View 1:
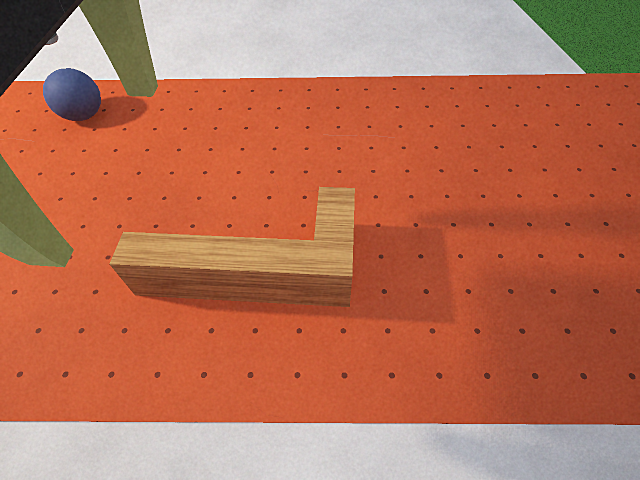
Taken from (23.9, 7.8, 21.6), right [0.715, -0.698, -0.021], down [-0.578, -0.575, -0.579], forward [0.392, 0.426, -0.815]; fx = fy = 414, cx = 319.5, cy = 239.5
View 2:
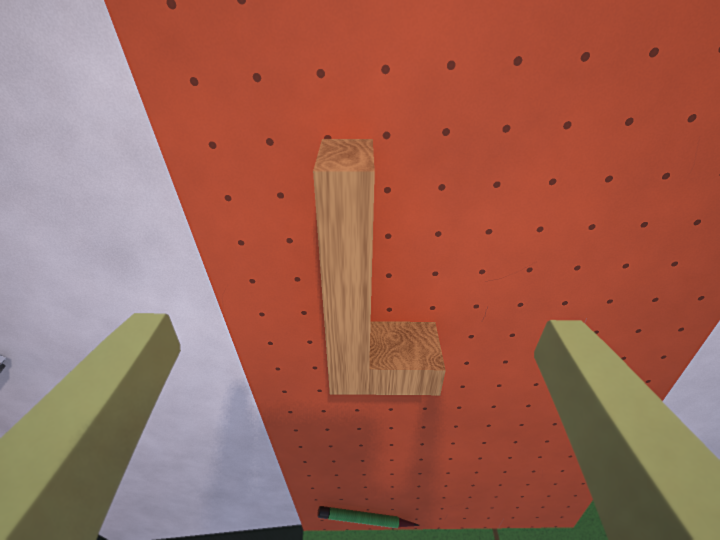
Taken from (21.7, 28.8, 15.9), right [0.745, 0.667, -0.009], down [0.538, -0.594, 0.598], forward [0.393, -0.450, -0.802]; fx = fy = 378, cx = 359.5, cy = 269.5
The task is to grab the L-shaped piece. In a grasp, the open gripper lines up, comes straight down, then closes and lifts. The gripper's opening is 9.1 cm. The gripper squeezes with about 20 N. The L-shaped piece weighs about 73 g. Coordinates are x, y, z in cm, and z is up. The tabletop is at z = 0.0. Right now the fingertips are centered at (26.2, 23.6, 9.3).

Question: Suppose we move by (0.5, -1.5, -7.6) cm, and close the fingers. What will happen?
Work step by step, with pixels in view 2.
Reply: Open fingertips: (241, 227) and (451, 230)
Their height above the table: 1.7 cm
Way in: clear.
The fingers overlap it by 1.7 cm from their tips.
Width at the pads: 2.0 cm
Once gripped, the pads press on it head-on.
Weight: about 73 g
Center of mass: (362, 303), 4.3 cm horizontally from the middle of where it's gripped
The pads can hold that.
Answer: It's held firmly, and lifts cleanly.

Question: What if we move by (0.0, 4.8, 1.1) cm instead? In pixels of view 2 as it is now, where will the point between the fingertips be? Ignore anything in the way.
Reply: (544, 236)

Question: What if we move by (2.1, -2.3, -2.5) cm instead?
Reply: (359, 343)

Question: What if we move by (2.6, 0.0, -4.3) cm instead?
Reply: (411, 280)

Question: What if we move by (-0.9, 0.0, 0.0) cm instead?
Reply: (328, 315)

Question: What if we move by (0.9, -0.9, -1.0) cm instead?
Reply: (363, 337)

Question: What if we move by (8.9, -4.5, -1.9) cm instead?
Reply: (442, 450)
